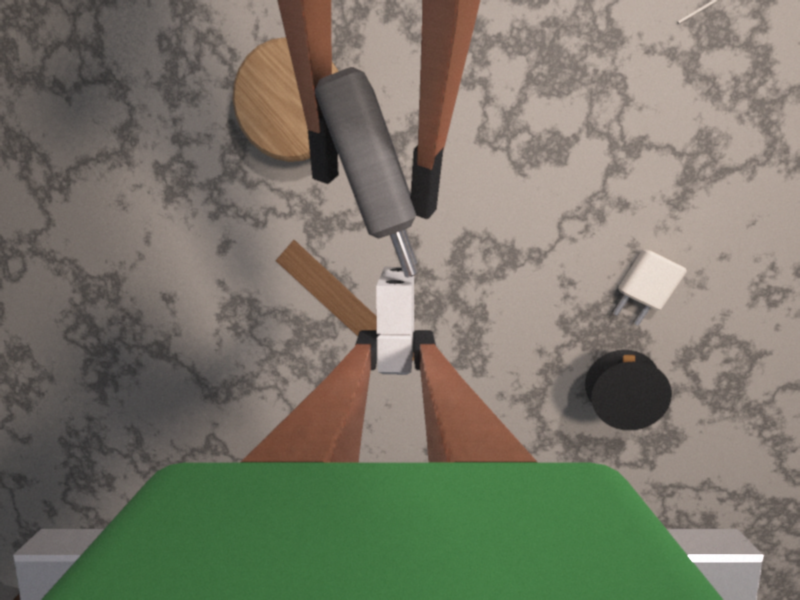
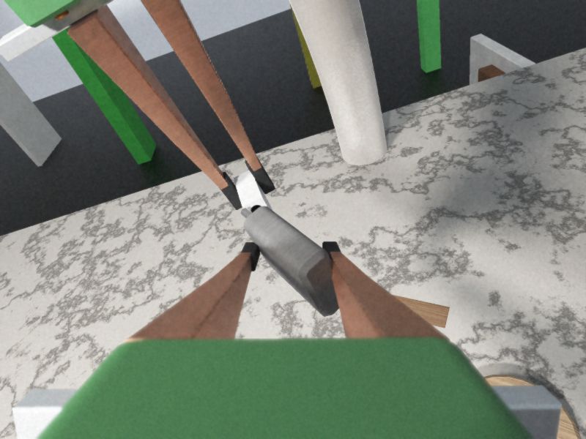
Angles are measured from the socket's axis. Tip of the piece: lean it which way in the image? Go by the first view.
Left
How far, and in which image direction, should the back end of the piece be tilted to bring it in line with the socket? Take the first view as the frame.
20° to the right
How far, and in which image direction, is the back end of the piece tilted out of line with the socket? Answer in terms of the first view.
20° to the left
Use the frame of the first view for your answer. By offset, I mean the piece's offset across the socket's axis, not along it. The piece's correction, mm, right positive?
-5.3 mm
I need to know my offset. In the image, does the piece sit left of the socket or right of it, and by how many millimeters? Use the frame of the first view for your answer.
Right of it, 5.3 mm
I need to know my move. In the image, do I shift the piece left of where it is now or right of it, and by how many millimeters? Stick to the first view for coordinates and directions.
Left of it, 5.3 mm
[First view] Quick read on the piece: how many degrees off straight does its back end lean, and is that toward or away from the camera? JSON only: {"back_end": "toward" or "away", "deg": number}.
{"back_end": "away", "deg": 3}
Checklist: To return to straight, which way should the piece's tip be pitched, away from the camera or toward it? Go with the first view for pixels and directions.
The tip should be pitched 3° away from the camera.
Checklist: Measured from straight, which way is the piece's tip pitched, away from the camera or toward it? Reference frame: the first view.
The tip is pitched 3° toward the camera.
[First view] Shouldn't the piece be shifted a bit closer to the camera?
No
